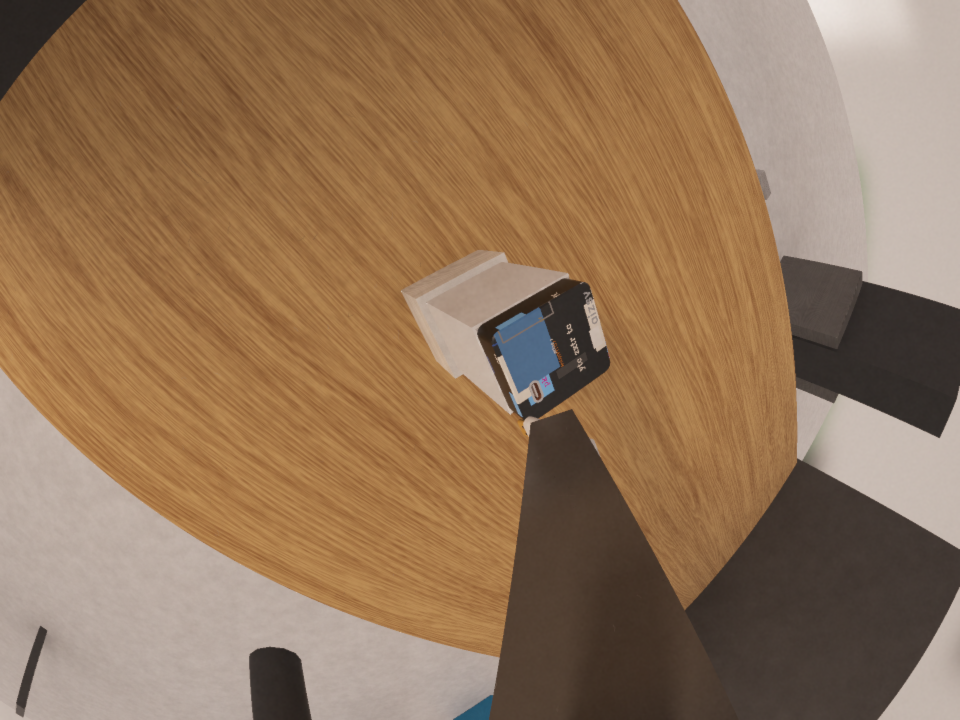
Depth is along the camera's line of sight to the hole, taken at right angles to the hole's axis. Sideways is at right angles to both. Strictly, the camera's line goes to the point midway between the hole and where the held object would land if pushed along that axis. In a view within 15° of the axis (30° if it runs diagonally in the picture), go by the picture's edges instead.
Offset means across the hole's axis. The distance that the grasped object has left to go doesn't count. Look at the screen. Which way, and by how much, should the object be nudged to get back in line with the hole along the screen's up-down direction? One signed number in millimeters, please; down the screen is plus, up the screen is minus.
-15.4 mm
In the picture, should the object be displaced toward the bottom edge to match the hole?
No
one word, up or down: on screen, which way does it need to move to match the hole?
up
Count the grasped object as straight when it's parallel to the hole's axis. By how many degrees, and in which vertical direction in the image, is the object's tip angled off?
12.2° down
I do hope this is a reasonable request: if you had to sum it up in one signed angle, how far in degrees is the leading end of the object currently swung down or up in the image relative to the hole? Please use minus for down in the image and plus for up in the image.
-12.2°
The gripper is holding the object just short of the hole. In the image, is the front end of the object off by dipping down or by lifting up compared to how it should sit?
down
